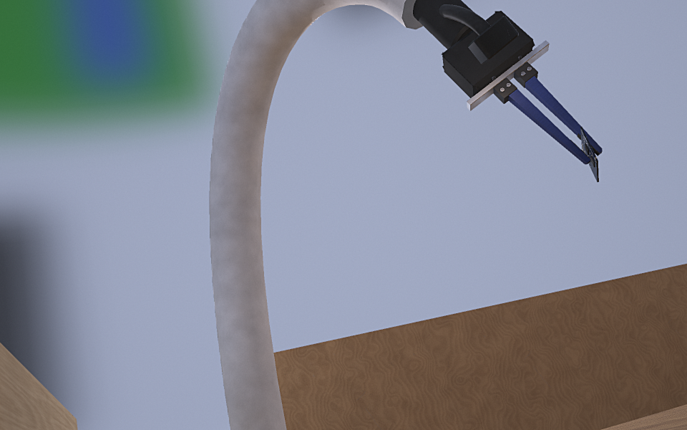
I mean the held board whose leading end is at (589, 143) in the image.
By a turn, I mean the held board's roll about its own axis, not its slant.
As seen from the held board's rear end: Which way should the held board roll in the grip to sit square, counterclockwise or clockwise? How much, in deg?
22 deg clockwise
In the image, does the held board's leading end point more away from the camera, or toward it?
Toward
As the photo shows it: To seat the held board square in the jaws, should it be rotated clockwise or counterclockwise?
Counterclockwise
